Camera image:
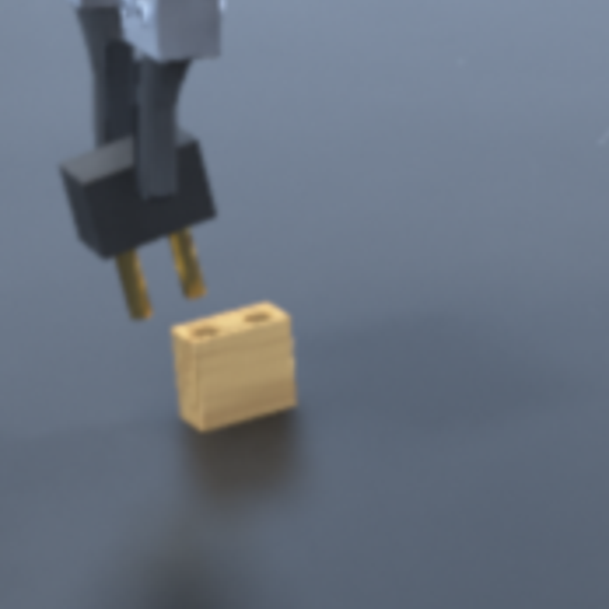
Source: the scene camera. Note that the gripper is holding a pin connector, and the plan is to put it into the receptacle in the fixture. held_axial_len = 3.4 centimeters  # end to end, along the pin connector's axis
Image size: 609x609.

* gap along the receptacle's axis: 4.0 mm
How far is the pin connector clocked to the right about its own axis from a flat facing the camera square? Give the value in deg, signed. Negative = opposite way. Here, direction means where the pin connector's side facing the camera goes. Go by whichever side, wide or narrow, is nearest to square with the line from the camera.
17
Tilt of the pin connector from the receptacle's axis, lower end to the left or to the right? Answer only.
right
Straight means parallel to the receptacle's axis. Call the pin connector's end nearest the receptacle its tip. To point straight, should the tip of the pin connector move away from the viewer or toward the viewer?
toward
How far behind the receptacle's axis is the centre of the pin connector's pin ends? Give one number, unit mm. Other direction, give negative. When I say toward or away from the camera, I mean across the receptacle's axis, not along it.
2.9
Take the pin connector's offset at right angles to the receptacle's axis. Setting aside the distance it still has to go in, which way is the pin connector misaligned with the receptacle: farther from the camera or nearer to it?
Farther
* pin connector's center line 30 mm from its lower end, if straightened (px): (153, 162)
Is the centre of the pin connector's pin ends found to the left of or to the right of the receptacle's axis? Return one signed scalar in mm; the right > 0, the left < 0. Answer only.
-12.1
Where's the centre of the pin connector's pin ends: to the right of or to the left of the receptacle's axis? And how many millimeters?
left, 12.1 mm
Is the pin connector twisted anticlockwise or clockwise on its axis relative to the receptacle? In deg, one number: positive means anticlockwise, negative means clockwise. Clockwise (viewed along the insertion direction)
-4
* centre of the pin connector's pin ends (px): (168, 304)
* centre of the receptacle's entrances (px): (230, 322)
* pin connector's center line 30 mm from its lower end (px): (132, 169)
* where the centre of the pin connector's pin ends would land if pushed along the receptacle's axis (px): (170, 322)
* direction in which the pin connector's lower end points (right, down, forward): [0.17, 0.82, 0.54]
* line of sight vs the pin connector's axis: 65°
